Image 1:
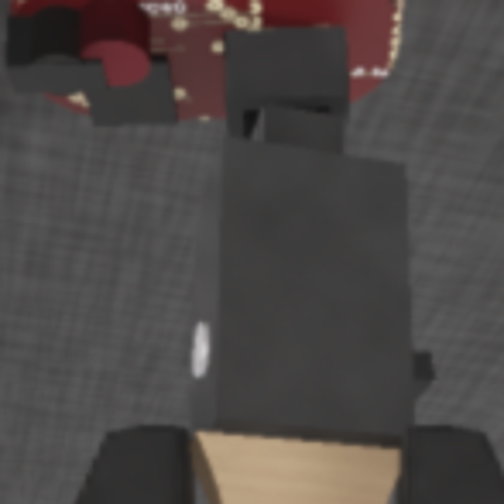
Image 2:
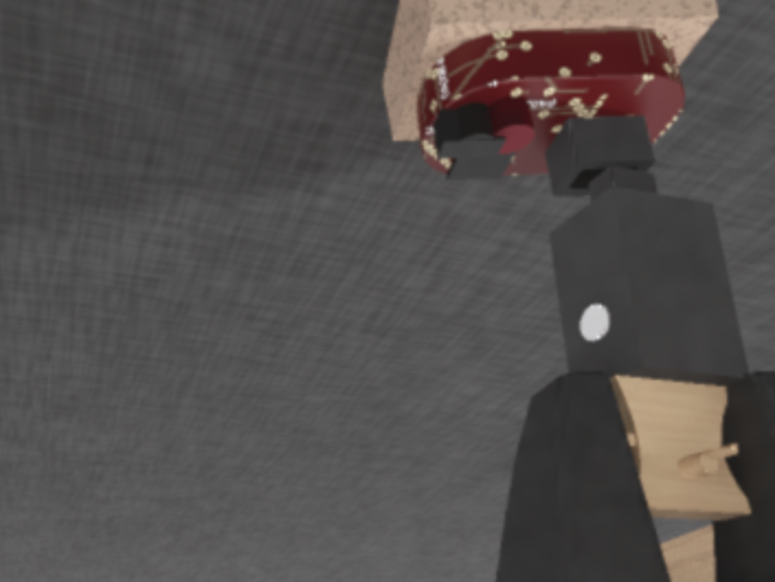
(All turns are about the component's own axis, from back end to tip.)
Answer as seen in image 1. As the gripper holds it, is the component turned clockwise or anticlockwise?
clockwise
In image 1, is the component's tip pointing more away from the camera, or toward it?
away
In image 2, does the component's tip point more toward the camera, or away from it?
away
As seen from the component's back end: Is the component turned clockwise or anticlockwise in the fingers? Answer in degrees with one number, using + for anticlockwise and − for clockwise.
-15
